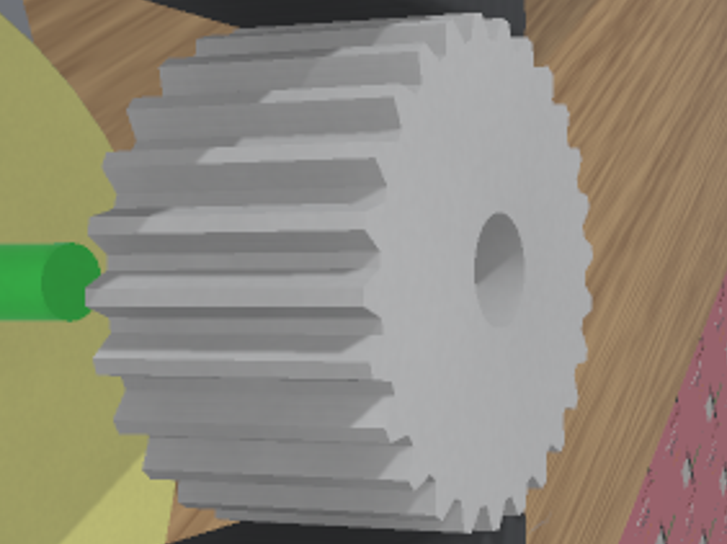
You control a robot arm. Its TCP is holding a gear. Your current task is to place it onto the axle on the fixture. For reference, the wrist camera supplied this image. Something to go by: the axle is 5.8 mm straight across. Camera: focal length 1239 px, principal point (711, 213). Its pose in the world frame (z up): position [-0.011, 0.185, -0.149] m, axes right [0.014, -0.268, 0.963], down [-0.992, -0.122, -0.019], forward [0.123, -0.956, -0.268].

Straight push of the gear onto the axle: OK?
Yes. It's lined up and straight, so guide it straight on.

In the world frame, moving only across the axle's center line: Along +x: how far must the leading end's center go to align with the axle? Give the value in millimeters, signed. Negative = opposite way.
-1

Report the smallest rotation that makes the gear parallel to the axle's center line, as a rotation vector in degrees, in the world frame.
[0, 0, 0]

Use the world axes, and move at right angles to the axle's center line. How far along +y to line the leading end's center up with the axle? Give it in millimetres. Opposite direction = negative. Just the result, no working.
0

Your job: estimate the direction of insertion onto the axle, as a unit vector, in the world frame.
[0.00, 0.00, -1.00]

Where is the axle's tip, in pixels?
(72, 282)

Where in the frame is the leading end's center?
(266, 272)

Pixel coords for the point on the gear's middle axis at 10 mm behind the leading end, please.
(394, 271)

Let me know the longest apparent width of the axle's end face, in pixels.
79

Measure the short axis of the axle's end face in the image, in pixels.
60

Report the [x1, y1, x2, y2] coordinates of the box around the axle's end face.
[41, 242, 101, 321]

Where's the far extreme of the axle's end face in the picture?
(101, 281)

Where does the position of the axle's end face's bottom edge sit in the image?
(71, 321)

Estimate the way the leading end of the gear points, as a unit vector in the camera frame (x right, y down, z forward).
[-0.96, 0.02, 0.27]

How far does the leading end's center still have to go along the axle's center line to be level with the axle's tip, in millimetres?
16 mm

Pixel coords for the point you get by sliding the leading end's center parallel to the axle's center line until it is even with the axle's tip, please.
(73, 273)

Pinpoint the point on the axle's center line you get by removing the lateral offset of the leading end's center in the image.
(266, 281)
